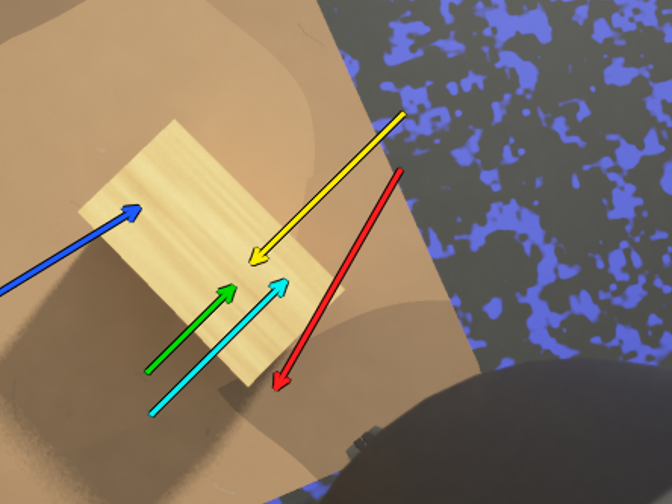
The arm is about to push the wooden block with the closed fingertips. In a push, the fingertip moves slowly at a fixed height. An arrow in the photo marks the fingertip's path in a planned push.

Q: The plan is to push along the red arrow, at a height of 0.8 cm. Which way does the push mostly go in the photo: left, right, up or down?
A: down

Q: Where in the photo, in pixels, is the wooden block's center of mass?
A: [212, 255]

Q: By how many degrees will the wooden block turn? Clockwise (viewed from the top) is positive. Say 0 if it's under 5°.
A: 39
